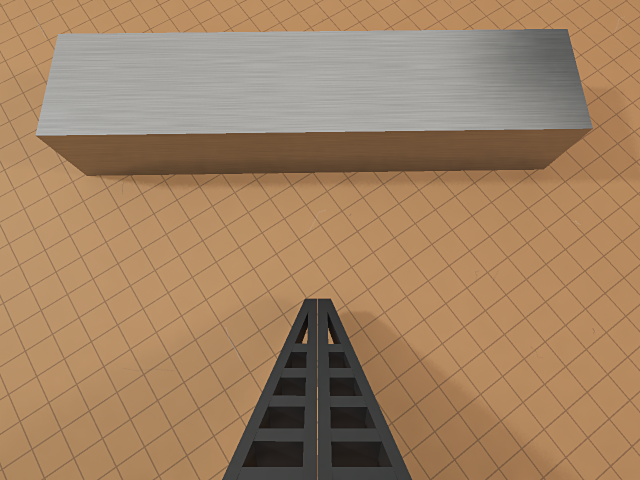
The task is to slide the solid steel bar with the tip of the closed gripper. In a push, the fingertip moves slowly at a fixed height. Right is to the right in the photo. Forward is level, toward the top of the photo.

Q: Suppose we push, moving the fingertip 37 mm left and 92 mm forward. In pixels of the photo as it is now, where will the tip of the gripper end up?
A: [227, 77]

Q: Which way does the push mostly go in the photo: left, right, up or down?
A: up

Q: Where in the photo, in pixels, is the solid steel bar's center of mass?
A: [315, 105]

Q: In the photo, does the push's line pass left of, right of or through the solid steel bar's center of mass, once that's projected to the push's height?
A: Left of it

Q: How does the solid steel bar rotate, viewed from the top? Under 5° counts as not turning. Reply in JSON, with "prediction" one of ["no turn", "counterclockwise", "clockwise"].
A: {"prediction": "clockwise"}

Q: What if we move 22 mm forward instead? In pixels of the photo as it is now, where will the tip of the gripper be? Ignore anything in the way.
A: [318, 241]
